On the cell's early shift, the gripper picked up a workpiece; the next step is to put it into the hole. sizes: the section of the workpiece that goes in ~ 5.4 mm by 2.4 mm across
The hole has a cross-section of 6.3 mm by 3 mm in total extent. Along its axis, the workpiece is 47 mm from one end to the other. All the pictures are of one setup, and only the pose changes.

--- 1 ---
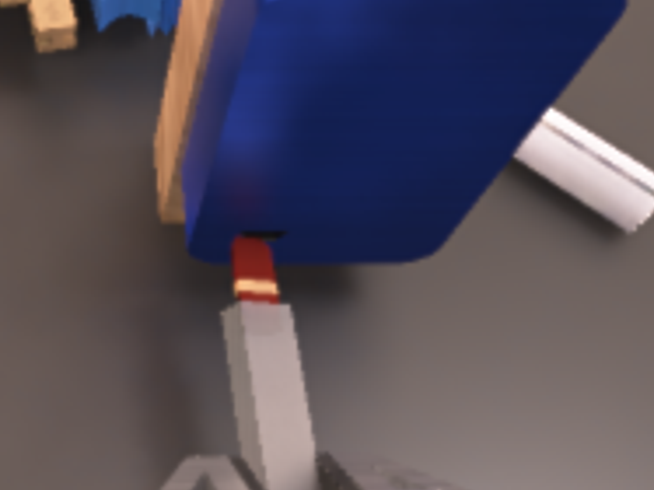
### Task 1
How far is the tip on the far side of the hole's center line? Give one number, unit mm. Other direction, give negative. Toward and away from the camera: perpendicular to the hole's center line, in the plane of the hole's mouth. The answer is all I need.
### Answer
-2.2
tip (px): (244, 240)
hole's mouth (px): (262, 235)
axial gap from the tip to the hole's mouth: 1.4 mm

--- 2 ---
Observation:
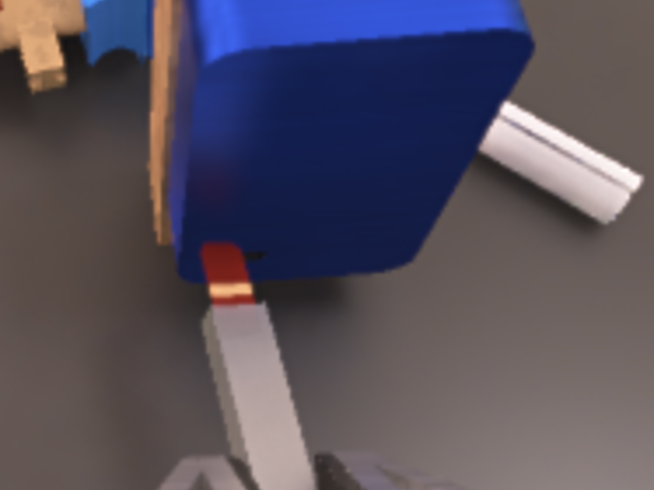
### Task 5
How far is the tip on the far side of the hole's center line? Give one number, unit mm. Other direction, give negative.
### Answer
-11.7
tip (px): (215, 245)
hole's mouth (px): (244, 257)
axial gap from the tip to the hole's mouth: 2.7 mm

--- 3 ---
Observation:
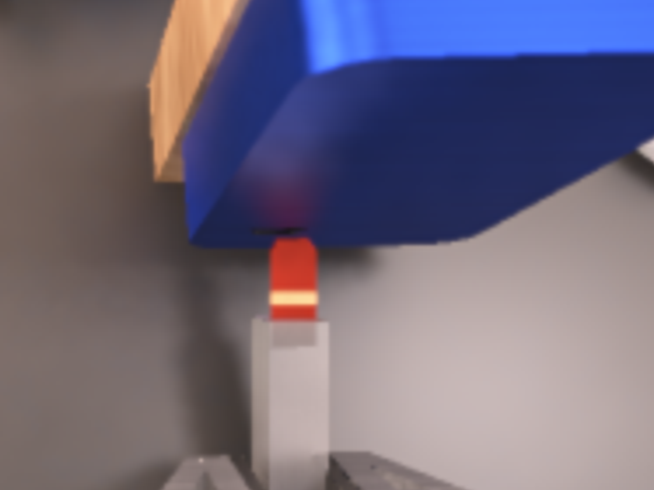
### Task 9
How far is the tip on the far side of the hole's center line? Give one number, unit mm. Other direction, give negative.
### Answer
2.1
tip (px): (289, 238)
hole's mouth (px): (276, 231)
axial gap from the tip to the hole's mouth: 0.4 mm

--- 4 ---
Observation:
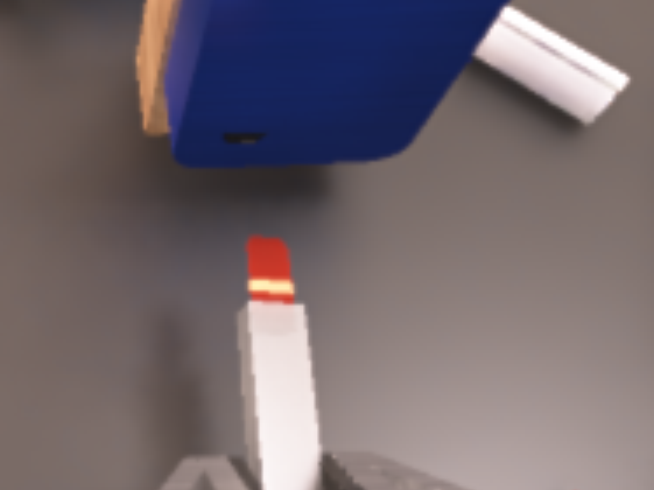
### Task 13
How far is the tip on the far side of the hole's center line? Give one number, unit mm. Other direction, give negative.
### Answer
-2.0
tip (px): (263, 239)
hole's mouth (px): (243, 138)
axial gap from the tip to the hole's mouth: 15.6 mm

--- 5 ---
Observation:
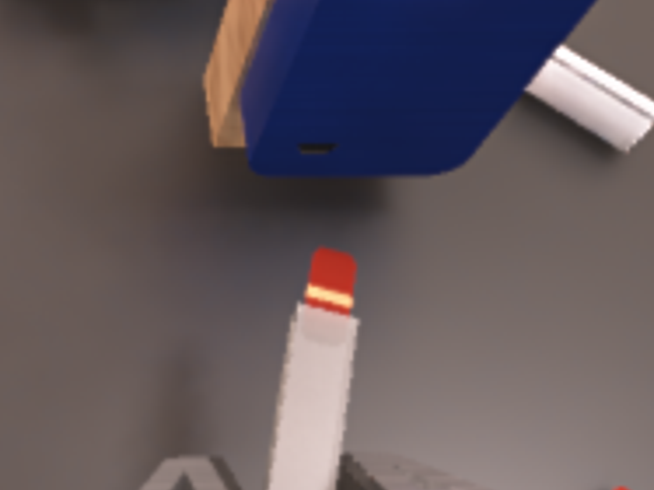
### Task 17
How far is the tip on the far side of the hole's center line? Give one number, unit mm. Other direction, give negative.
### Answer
-11.7
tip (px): (334, 253)
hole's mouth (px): (316, 148)
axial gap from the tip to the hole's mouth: 21.5 mm

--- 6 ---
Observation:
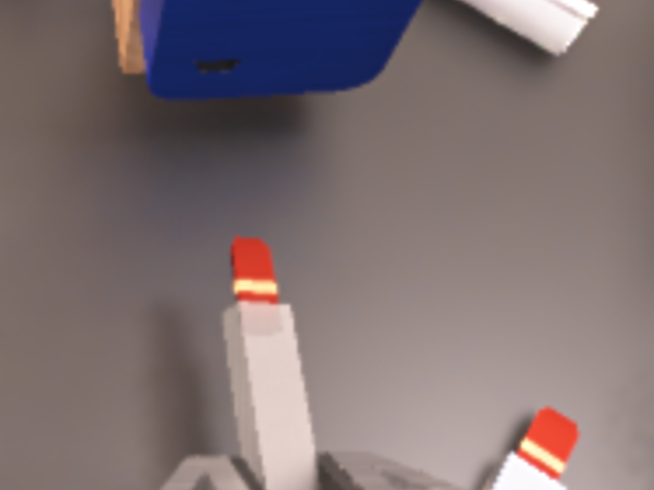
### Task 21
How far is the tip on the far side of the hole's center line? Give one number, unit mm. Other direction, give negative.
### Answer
1.3
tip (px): (244, 240)
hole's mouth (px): (216, 66)
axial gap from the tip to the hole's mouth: 25.1 mm

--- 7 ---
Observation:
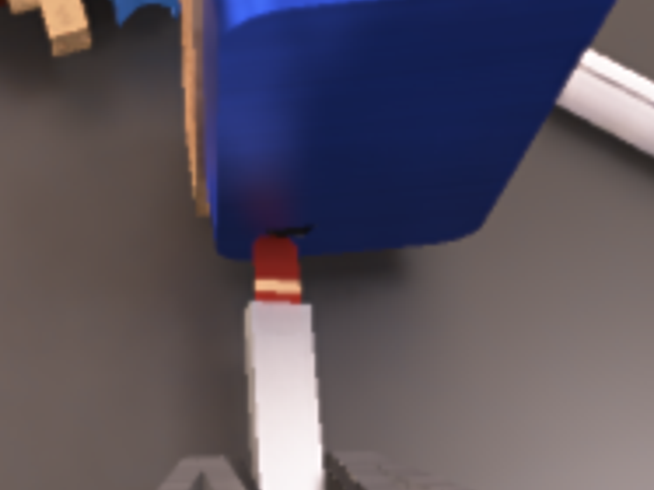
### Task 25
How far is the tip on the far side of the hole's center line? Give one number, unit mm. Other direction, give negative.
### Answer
0.8
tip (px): (272, 239)
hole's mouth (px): (289, 232)
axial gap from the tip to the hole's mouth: 0.3 mm

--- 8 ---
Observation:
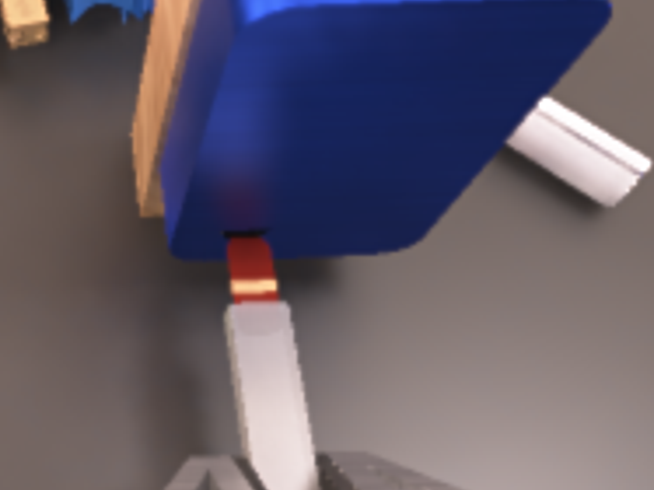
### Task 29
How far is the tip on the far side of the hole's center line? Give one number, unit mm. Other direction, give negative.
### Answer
0.0
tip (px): (244, 240)
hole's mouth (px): (244, 234)
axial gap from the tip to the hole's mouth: 0.7 mm
